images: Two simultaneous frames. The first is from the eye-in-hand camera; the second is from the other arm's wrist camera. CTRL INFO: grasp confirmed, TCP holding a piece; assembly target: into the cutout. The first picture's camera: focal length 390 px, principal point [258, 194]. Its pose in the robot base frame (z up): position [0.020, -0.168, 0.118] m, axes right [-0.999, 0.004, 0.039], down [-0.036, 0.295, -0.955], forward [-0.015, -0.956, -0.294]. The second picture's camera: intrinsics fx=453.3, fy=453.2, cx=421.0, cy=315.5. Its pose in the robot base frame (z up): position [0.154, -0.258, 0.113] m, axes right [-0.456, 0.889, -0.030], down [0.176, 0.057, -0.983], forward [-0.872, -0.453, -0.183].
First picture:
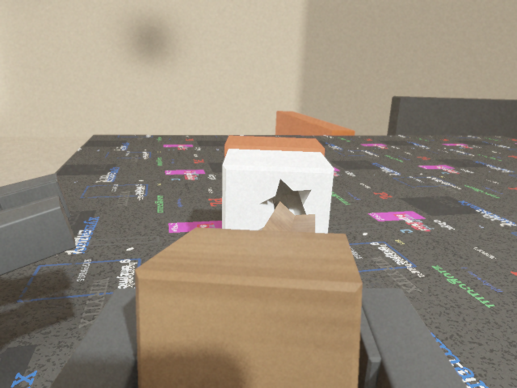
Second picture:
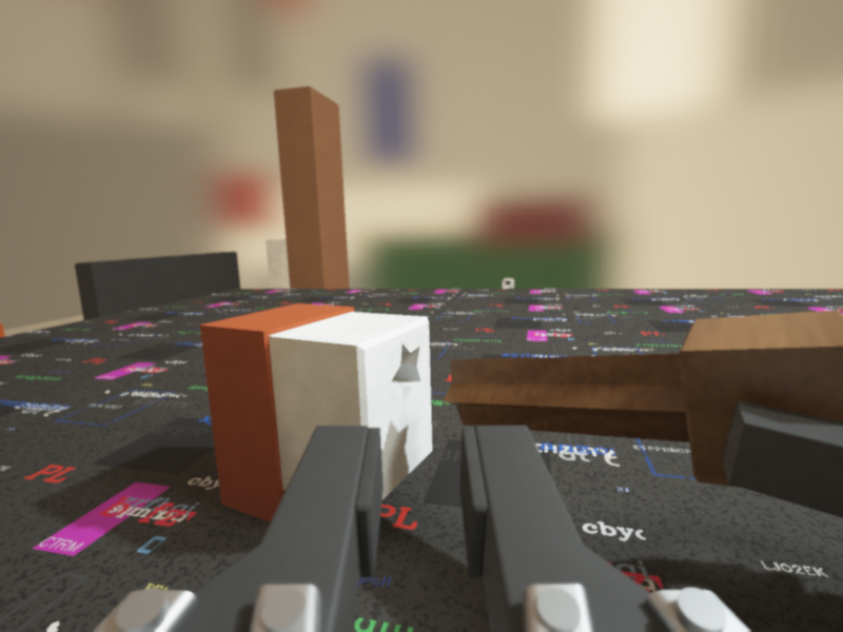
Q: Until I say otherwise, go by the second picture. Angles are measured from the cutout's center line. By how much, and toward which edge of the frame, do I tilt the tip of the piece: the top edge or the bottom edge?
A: 6° toward the top edge
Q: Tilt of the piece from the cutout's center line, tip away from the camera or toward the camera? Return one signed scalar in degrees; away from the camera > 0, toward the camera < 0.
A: 12
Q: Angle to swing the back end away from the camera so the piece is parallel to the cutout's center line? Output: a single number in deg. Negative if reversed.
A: 12
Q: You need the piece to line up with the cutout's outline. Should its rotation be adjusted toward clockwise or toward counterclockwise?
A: It should be adjusted toward clockwise.
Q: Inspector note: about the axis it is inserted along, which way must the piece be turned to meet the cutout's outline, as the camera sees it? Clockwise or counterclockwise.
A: clockwise
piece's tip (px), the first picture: [289, 231]
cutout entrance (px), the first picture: [287, 204]
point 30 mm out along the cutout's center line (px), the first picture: [293, 228]
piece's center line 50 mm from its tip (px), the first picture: [278, 268]
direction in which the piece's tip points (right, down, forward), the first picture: [0.14, -0.12, 0.98]
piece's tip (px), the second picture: [462, 388]
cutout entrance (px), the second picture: [408, 371]
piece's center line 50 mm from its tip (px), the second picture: [600, 391]
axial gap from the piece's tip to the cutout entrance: 23 mm
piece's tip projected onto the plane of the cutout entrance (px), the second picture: [407, 381]
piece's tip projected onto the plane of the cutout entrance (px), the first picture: [285, 212]
